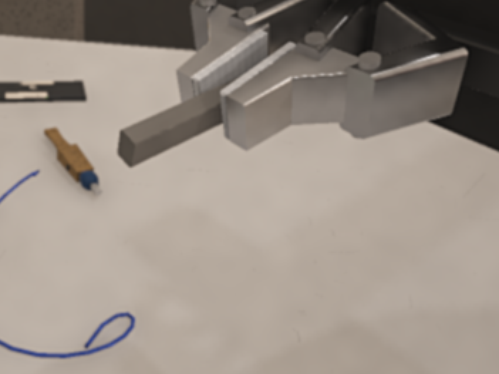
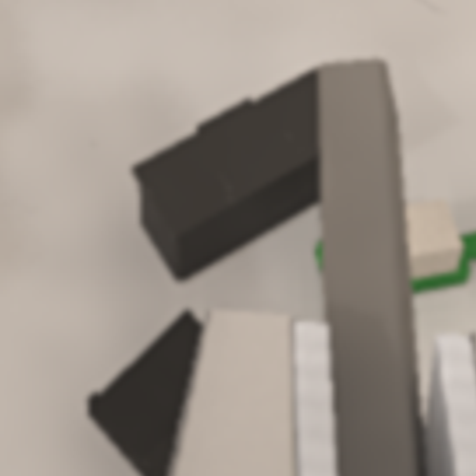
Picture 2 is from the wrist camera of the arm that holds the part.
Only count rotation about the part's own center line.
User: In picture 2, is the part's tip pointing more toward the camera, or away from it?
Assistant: Away
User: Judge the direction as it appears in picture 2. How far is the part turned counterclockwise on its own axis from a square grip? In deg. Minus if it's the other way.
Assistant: 14
